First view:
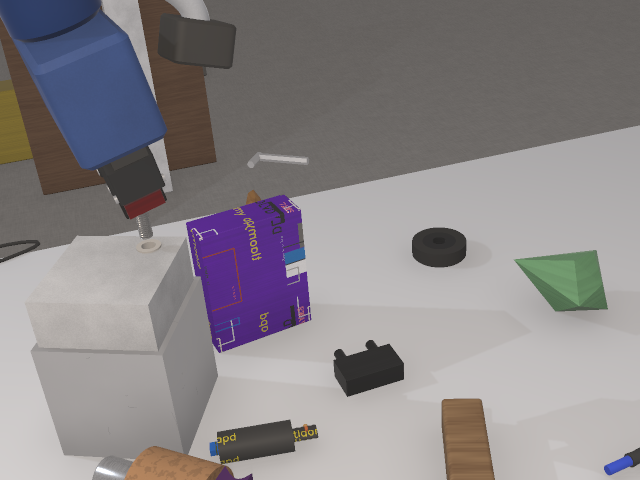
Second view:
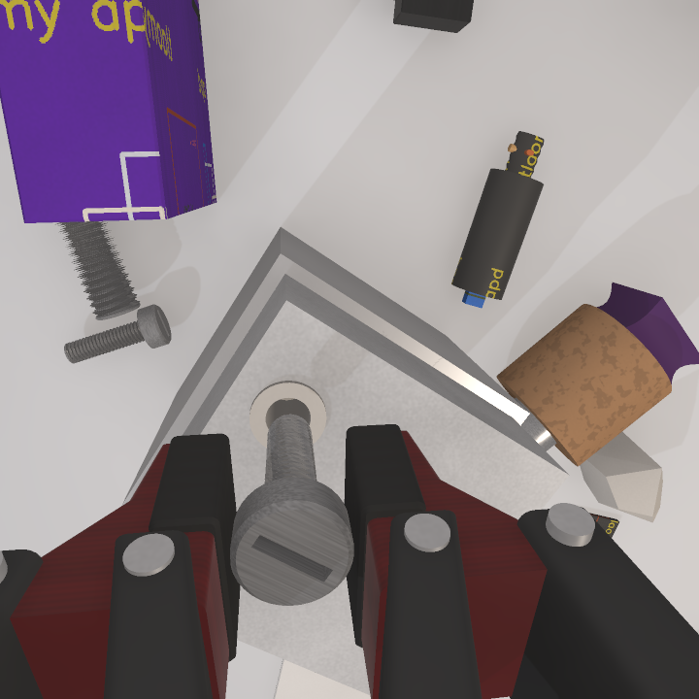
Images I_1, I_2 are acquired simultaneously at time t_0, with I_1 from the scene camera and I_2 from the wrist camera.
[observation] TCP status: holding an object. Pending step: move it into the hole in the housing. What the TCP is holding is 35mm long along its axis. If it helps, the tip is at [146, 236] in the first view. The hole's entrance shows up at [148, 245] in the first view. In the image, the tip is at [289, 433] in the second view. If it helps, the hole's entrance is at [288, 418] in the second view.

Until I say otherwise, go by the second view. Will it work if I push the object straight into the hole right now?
Yes. It's lined up and straight, so slide it straight in.

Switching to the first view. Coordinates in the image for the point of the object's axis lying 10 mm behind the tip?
[143, 221]

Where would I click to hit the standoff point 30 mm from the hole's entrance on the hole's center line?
[139, 200]

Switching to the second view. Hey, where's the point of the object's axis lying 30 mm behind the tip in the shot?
[292, 533]

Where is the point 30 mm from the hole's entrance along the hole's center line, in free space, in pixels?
[291, 505]

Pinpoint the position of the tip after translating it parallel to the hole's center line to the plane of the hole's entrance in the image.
[289, 419]

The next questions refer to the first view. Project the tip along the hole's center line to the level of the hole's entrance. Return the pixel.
[148, 245]

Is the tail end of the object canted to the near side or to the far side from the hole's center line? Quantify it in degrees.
0°
